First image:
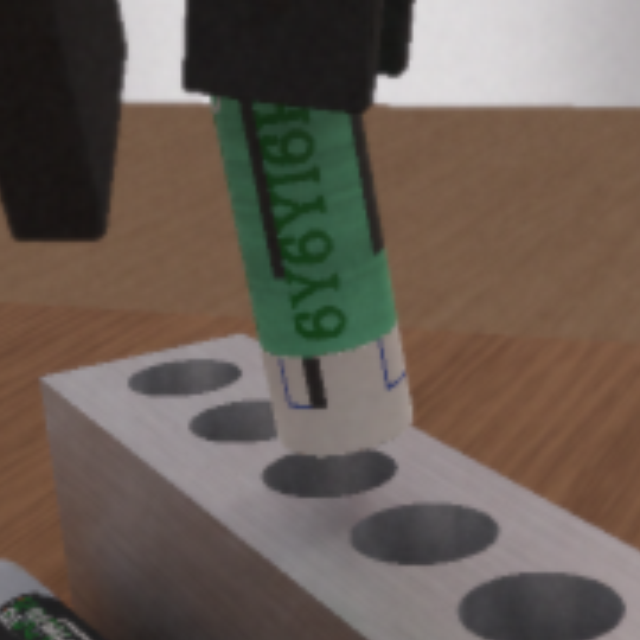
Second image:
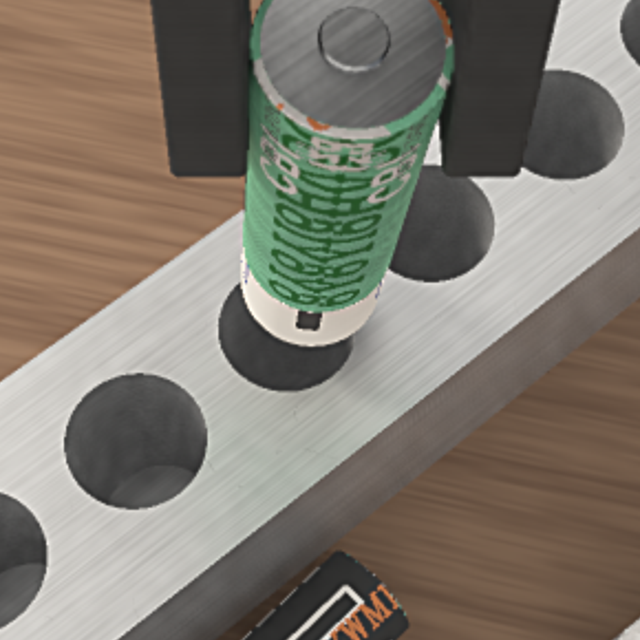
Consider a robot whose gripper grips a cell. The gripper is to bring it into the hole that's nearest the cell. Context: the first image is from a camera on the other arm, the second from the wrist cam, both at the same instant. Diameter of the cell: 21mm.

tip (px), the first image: (346,429)
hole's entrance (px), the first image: (329,471)
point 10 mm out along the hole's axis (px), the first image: (324,412)
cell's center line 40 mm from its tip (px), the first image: (299,176)
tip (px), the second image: (310,280)
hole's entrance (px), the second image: (287,327)
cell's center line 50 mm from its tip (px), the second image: (337,132)
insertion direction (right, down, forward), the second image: [0.00, 0.39, 0.92]
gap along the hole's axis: 9 mm
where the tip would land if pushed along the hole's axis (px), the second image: (309,303)
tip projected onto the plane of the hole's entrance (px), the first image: (350,480)
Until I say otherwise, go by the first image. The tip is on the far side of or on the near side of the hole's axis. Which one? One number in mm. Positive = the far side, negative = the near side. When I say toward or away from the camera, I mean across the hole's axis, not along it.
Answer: -4
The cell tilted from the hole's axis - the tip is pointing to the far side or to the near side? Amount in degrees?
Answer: far side, 1 degree
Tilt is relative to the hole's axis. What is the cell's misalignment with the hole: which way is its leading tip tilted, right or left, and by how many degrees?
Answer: Right, 6 degrees
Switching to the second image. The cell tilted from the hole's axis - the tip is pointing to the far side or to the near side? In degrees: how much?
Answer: far side, 5 degrees
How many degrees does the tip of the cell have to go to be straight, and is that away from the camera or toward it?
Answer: 5°, toward the camera
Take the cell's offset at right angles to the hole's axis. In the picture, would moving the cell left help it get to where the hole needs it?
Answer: Yes
